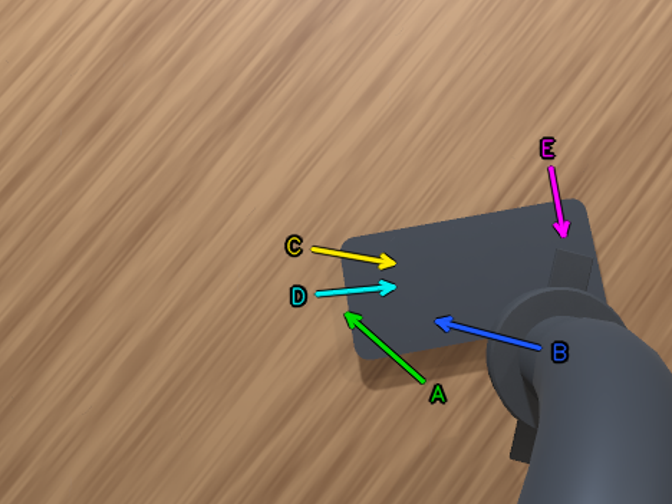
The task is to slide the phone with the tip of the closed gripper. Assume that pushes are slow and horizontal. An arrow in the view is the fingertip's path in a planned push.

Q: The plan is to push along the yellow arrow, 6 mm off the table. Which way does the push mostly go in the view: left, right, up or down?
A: right

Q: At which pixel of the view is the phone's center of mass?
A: [472, 277]

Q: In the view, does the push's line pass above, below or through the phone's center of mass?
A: Through it

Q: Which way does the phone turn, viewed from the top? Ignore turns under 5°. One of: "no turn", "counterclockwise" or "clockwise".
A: no turn
